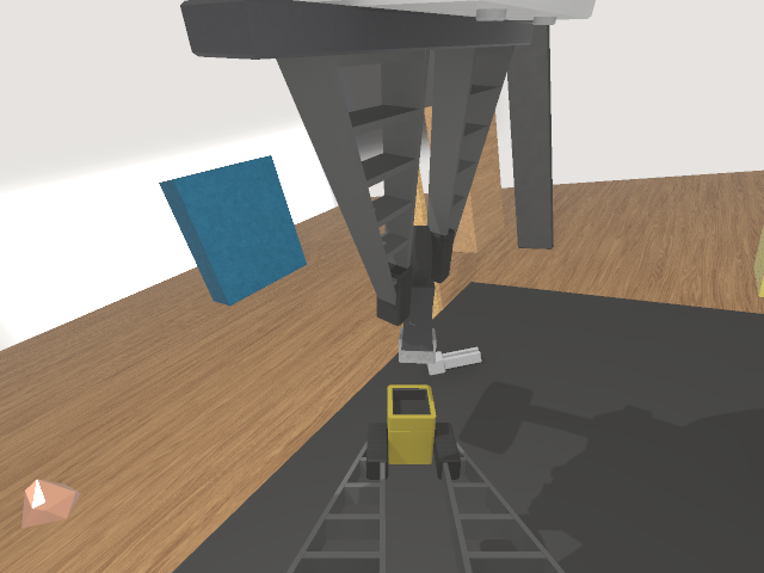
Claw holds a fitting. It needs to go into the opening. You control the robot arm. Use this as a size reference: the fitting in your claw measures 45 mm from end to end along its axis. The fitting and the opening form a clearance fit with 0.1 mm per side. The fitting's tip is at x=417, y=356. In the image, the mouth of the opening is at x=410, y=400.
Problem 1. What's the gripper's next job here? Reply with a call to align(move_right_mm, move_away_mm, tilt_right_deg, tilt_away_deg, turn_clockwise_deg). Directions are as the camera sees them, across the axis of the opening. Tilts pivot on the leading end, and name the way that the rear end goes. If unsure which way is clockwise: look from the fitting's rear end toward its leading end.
align(-1.5, -1.0, 2, -14, -5)

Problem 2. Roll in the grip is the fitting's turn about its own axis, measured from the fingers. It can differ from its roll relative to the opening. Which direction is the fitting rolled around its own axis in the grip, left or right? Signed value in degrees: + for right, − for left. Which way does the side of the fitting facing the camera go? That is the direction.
32

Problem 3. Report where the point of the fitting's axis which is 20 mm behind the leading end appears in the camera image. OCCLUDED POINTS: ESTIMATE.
x=418, y=301

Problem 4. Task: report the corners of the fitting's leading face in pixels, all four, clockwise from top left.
x=401, y=349, x=433, y=350, x=434, y=363, x=399, y=362

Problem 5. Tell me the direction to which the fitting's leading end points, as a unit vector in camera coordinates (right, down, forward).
[0.00, 0.98, 0.21]

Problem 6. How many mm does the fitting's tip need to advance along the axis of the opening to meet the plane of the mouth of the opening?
19.9 mm

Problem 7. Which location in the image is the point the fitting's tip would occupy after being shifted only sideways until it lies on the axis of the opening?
x=412, y=357

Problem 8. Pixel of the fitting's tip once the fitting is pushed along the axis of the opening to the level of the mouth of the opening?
x=414, y=399

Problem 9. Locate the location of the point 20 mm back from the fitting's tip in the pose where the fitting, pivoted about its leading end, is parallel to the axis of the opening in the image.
x=419, y=306
